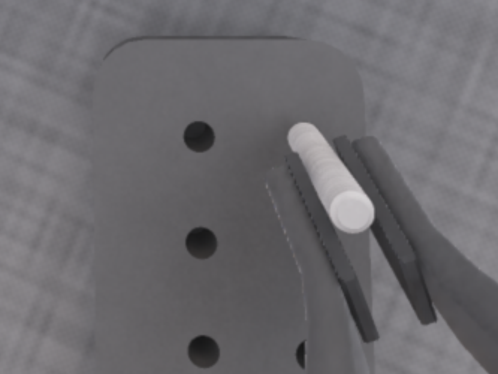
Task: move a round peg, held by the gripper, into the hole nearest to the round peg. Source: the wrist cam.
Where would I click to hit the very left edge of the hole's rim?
x=289, y=137

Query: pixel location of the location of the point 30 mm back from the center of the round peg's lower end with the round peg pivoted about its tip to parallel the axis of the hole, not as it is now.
x=361, y=178

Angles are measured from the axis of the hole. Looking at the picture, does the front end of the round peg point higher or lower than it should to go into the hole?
higher

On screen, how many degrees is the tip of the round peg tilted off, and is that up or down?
5.8°, up

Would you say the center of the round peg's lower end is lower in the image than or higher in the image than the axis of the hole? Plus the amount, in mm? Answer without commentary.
higher, 0.7 mm

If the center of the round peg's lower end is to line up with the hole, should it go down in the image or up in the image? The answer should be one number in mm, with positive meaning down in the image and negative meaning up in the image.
0.7

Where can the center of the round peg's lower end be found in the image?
x=303, y=137

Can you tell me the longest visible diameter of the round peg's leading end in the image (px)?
23 px

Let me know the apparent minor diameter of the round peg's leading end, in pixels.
22 px

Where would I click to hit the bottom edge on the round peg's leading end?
x=303, y=148

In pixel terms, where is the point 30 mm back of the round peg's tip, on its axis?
x=347, y=205

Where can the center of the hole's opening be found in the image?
x=305, y=137

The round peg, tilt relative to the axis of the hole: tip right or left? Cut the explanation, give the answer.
right

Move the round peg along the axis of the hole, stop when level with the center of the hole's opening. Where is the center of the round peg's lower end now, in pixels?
x=297, y=133
